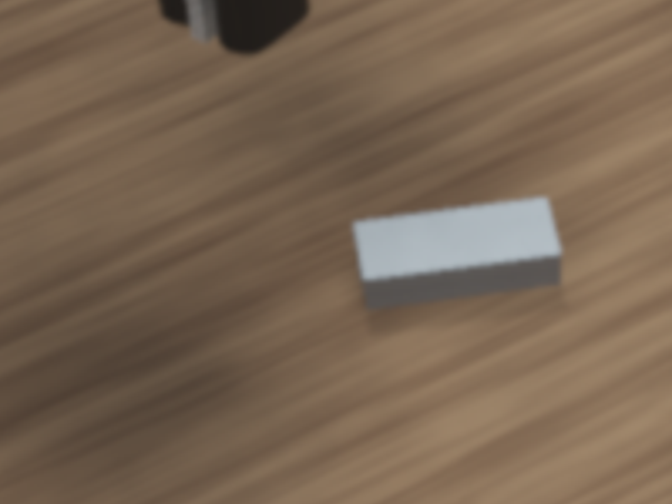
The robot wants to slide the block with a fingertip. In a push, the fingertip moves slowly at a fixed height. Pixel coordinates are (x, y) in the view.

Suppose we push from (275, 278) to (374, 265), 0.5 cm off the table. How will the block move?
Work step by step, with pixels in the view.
In the view, it goes mostly right.
The center of mass is at (457, 253).
The push's line passes through the center of mass.
Pushing right, through the center of mass, slides it with almost no turn.
Answer: It slides along with almost no turn.
